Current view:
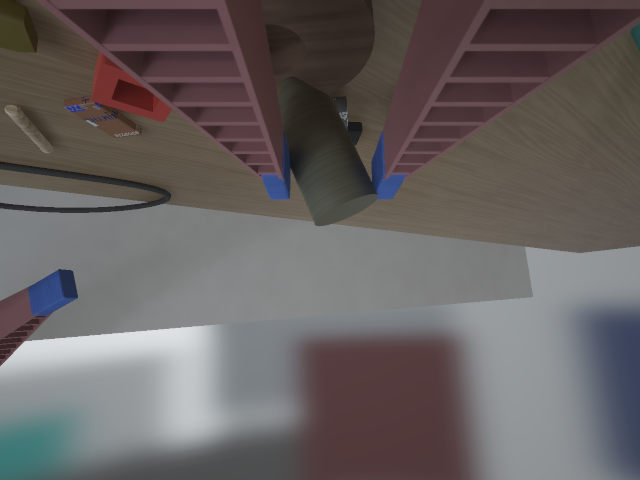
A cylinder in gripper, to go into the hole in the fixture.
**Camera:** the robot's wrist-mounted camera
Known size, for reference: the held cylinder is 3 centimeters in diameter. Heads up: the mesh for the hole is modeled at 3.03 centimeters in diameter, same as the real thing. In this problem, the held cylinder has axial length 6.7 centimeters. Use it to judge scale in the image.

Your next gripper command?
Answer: Tilt the cylinder's back end 20° left and 2° away from the camera, pivoting on its tip. Shift the cylinder 7 mm left and 8 mm toward the camera. Then push it straight in.
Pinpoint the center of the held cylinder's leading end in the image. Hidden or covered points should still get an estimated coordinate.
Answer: [289, 84]
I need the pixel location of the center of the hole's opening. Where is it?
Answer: [272, 52]
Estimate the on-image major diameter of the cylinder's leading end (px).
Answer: 20 px
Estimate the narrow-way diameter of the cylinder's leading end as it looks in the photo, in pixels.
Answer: 13 px
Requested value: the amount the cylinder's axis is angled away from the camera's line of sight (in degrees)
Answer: 55°
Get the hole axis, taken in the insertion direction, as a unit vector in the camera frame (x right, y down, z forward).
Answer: [-0.05, -0.98, 0.18]
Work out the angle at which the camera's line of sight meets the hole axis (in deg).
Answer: 49°
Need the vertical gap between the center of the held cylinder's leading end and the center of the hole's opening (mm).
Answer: 9 mm
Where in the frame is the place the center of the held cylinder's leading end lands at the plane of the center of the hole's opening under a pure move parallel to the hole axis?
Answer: [288, 66]
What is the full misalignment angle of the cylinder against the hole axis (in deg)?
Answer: 20°
